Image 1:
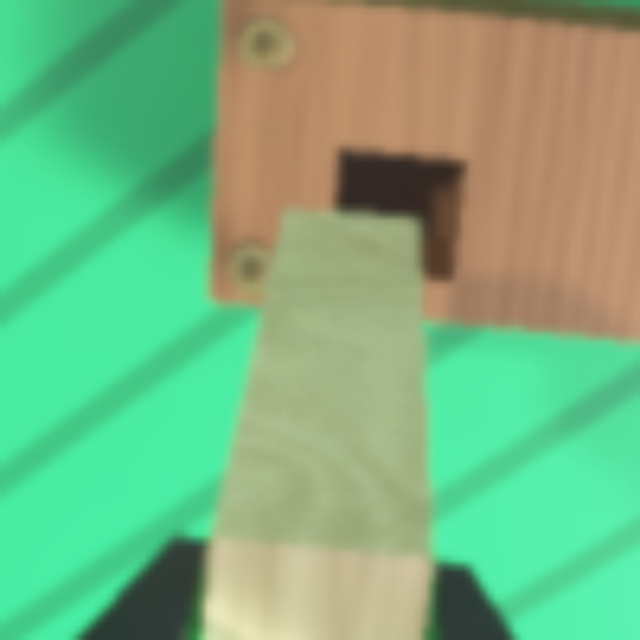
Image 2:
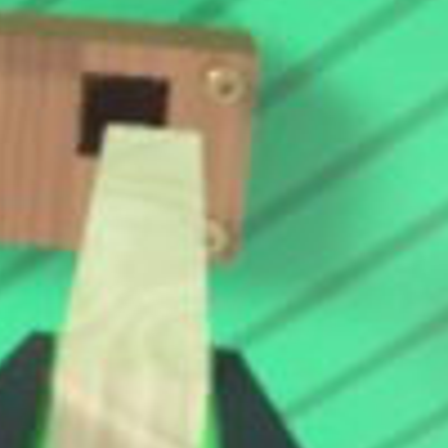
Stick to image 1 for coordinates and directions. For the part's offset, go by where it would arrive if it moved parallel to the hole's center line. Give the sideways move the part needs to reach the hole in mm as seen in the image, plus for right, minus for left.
+5.7 mm

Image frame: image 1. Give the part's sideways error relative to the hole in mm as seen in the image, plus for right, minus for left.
-5.7 mm
